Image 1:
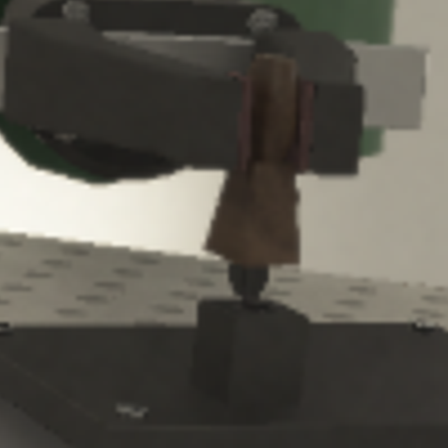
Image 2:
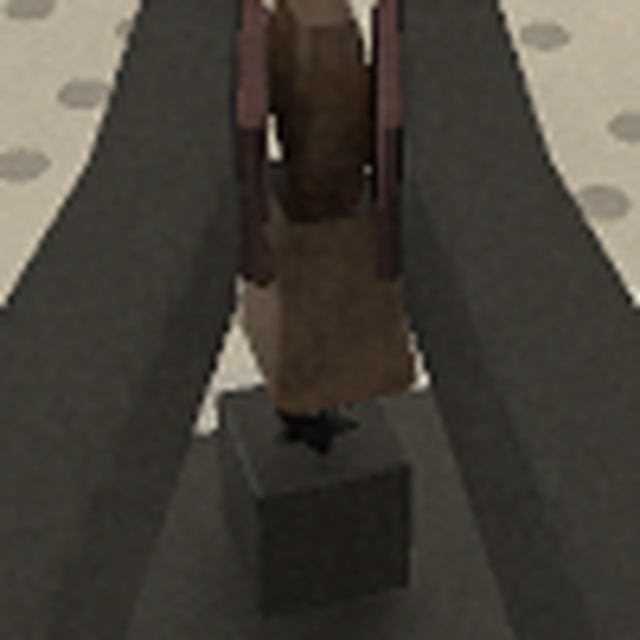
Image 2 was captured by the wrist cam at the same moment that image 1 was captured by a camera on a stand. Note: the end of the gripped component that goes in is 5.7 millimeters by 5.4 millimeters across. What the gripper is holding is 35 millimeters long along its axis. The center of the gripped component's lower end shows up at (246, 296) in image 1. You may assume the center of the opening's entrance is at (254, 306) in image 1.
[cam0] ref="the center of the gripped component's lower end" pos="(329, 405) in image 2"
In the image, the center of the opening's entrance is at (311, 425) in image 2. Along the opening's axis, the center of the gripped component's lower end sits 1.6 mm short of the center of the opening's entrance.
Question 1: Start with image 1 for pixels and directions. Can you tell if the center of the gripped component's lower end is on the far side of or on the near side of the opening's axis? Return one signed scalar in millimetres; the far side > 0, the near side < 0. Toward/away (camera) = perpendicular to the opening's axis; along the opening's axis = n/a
-0.7
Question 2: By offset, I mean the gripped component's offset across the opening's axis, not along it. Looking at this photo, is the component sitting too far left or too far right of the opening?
It's sitting too far left.
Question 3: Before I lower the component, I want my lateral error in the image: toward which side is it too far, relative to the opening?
The left.
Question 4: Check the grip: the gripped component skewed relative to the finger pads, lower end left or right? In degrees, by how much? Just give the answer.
left, 2 degrees
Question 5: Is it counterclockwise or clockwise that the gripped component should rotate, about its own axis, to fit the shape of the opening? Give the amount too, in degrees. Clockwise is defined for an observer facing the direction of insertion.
Can't tell exactly from this view: probably between 23 degrees clockwise and 6 degrees counterclockwise. I'd look again from closer, or from another side.
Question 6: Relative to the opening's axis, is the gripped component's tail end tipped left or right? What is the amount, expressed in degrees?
right, 1 degree
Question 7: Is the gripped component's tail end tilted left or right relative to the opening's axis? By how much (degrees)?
right, 1 degree
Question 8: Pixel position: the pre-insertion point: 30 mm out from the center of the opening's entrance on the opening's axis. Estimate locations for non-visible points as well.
(276, 102)
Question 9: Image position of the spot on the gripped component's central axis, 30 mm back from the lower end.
(271, 91)
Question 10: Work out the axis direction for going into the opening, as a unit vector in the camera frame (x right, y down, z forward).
[-0.06, 0.97, 0.22]
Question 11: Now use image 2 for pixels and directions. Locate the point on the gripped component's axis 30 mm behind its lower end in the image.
(318, 63)
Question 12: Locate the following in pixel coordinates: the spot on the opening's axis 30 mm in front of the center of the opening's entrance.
(304, 84)
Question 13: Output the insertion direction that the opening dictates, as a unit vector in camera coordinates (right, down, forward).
[0.01, 0.85, 0.53]
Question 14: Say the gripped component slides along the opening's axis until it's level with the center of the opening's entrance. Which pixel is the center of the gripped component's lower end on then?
(329, 421)
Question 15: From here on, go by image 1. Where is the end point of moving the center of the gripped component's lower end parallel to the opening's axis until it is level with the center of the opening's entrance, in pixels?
(245, 306)
